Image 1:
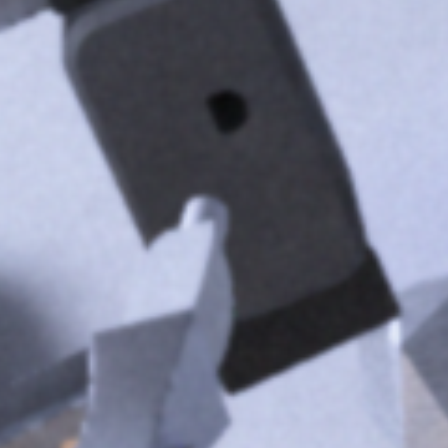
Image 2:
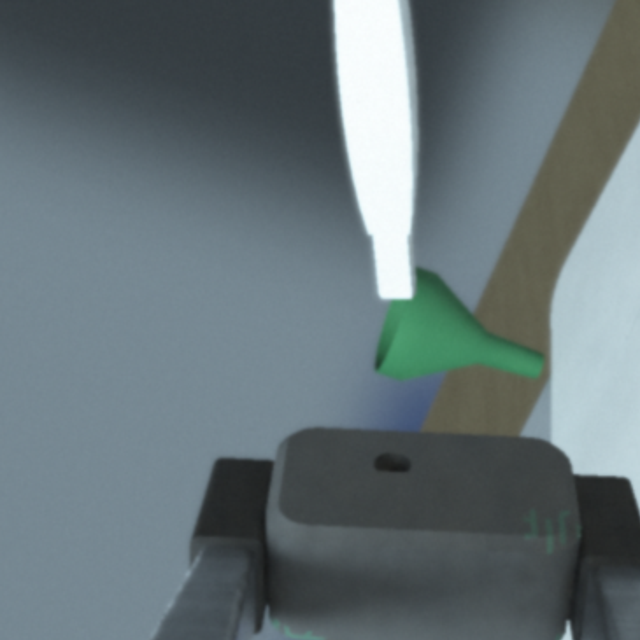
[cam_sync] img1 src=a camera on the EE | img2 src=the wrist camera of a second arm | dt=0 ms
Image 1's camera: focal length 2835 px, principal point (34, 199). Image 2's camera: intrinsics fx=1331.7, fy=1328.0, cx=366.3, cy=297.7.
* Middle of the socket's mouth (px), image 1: (225, 111)
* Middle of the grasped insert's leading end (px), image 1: (205, 217)
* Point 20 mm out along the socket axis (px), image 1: (236, 187)
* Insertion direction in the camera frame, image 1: [0.02, -0.36, 0.93]
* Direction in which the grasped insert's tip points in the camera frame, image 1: [0.14, -0.29, 0.95]
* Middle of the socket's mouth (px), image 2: (392, 464)
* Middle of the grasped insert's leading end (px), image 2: (397, 292)
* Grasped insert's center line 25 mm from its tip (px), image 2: (377, 73)
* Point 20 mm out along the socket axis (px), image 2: (399, 316)
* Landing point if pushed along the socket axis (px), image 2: (388, 480)
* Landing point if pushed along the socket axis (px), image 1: (195, 120)

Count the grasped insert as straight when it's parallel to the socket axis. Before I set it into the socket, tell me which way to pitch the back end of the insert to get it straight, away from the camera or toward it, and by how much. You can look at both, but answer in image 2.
Away from the camera by 5°

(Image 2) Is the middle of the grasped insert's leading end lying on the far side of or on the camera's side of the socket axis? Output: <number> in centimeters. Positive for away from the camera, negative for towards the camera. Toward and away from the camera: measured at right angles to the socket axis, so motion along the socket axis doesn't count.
-0.3

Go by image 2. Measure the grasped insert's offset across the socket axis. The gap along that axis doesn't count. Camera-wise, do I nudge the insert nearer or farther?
farther

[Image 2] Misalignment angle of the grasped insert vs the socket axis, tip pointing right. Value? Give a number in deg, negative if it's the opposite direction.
+6

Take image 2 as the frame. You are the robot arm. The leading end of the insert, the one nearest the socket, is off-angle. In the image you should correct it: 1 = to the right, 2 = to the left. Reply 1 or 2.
2

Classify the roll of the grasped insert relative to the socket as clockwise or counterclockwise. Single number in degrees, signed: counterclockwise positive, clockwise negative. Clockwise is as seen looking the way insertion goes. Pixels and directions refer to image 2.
-5

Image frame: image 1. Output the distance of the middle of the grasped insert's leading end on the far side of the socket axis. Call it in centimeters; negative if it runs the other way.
0.0
